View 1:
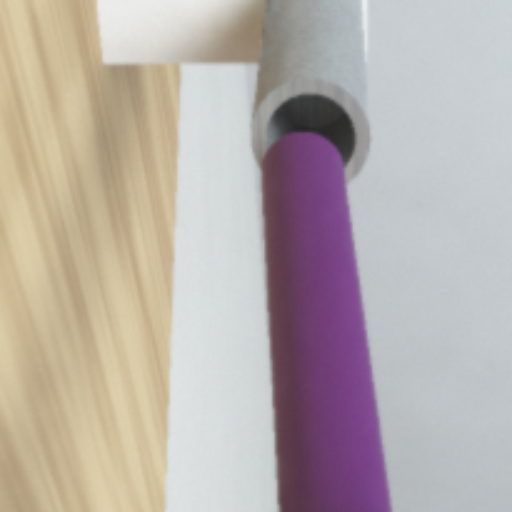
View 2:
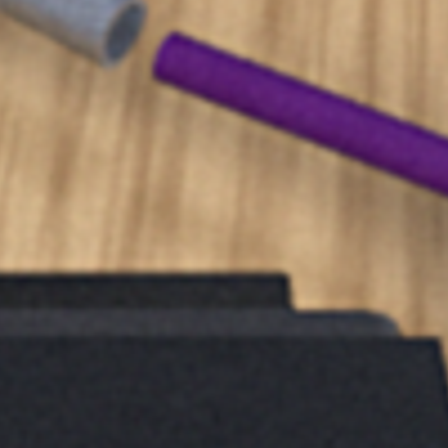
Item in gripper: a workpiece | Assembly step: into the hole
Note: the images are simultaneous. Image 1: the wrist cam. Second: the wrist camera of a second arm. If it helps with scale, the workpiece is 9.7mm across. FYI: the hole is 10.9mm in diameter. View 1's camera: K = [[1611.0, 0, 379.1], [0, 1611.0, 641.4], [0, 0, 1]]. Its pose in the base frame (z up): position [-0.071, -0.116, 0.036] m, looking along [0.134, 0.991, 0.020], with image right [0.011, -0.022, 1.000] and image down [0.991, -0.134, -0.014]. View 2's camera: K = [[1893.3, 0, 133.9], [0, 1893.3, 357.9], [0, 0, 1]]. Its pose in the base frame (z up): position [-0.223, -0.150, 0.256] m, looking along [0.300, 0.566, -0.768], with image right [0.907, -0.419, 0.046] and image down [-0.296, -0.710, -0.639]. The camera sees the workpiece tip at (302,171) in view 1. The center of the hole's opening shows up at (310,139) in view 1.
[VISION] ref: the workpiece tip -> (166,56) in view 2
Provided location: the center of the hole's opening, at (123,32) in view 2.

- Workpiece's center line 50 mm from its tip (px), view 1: (325,407)
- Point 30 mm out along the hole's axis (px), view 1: (307,235)
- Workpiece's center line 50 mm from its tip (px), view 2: (419,156)
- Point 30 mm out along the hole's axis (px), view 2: (260,105)
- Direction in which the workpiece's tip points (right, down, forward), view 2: [-0.85, -0.39, 0.35]
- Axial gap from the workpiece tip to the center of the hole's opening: 9.1 mm
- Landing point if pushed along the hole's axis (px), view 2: (125,34)
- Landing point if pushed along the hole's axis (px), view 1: (303,145)

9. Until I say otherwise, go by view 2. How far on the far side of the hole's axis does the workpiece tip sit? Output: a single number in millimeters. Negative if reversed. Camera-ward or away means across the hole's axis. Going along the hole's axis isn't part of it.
1.1

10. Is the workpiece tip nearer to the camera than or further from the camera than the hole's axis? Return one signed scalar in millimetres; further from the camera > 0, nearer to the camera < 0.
1.1

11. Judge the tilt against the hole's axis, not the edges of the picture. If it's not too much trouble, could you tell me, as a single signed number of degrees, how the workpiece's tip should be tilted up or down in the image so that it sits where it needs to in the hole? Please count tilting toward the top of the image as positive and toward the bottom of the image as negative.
+6°

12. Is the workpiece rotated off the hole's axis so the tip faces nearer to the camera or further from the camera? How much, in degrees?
Nearer, 1°

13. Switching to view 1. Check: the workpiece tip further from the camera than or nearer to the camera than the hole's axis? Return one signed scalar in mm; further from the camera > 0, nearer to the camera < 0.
0.8
